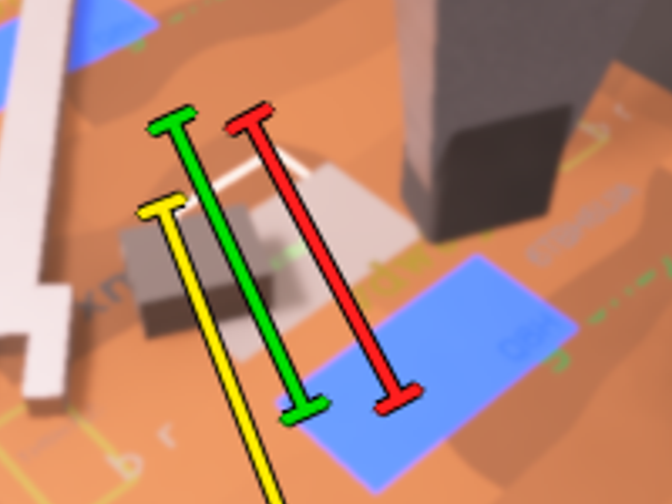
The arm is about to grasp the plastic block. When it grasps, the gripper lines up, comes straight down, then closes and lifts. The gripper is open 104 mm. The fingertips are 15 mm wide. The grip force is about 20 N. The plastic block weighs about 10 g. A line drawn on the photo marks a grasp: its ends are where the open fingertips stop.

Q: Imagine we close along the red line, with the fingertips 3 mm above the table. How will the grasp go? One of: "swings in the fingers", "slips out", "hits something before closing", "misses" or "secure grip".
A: misses
